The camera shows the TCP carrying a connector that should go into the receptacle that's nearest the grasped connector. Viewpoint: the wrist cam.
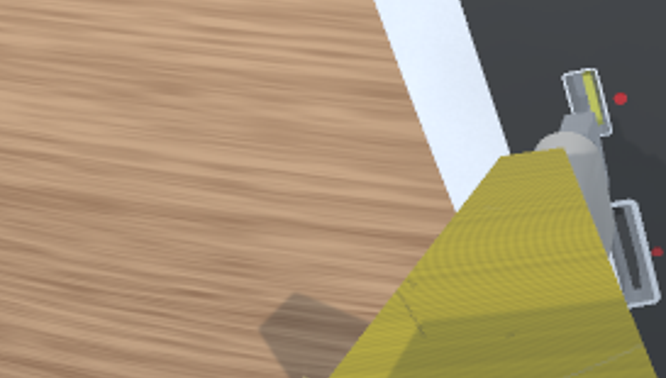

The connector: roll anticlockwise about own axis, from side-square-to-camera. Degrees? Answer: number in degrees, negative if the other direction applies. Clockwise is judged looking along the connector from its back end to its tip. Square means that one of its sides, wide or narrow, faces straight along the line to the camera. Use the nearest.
+25
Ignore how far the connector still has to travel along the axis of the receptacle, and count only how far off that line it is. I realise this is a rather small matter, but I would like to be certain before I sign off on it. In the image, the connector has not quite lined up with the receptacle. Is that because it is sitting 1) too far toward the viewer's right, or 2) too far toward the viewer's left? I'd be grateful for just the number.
2
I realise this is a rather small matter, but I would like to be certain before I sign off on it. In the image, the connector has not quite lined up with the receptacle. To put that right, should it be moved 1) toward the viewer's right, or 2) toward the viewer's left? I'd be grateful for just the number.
1
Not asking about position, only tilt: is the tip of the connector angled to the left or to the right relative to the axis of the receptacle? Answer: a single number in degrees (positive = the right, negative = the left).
+10
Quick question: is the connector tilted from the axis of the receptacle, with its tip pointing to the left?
No
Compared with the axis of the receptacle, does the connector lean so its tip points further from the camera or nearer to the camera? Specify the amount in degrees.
Further, 9°
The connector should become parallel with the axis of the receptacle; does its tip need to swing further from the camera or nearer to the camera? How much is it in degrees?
Nearer, 9°
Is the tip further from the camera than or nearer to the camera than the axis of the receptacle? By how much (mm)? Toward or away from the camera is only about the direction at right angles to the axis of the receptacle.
Nearer, 0.2 mm
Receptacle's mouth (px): (587, 104)
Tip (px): (587, 149)
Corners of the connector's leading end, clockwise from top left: (564, 114), (595, 110), (609, 183), (579, 186)
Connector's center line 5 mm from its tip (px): (582, 166)
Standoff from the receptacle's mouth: 11.8 mm
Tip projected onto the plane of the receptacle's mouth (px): (583, 104)
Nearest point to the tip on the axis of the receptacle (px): (592, 149)
